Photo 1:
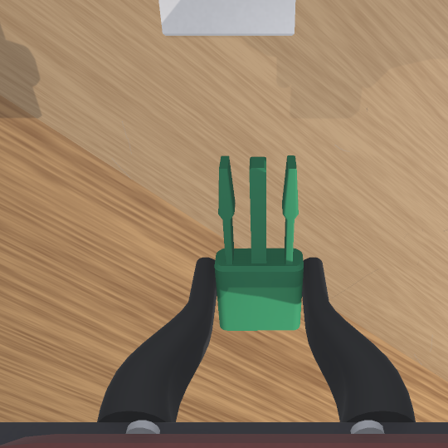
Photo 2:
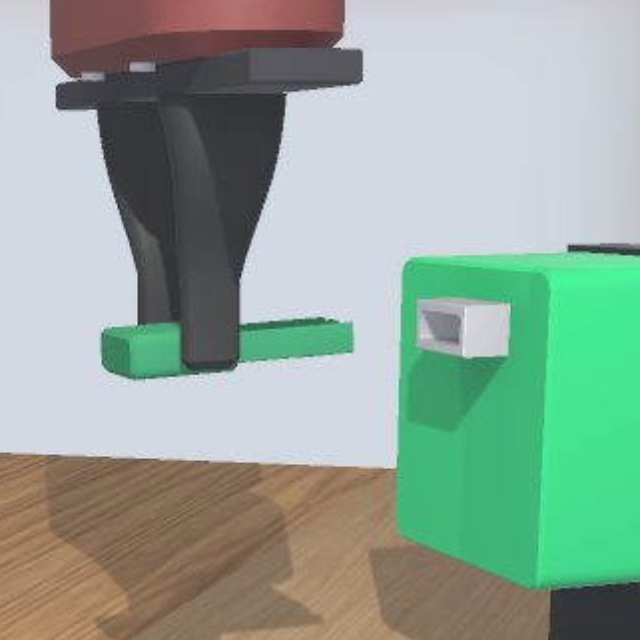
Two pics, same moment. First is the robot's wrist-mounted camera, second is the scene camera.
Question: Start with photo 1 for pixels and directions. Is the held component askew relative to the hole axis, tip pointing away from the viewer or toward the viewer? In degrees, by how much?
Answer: 2 degrees toward

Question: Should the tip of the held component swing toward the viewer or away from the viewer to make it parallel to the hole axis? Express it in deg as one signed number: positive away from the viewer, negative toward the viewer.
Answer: +2

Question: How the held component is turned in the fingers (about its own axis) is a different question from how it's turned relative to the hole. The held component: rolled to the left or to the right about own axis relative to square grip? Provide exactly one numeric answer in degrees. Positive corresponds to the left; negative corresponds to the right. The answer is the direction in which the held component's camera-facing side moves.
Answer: 0

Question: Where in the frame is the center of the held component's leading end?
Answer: [257, 162]

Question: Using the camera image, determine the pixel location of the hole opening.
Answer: [230, 30]

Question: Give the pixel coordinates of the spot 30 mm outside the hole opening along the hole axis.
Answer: [236, 173]

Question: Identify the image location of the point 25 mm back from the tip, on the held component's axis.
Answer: [259, 250]

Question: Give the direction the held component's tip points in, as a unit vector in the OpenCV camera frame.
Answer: [0.00, -0.80, -0.60]

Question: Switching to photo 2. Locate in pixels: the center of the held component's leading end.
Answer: [337, 334]

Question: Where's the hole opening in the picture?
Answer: [439, 327]

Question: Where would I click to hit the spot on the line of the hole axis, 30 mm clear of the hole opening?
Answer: [315, 332]

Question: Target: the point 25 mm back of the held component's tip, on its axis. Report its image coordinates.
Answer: [229, 343]

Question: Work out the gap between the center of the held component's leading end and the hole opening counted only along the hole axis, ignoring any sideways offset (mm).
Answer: 27.1

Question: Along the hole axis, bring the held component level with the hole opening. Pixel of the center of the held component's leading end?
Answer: [449, 329]

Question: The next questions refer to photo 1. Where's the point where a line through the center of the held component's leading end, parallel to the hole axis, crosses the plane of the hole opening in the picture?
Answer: [256, 30]
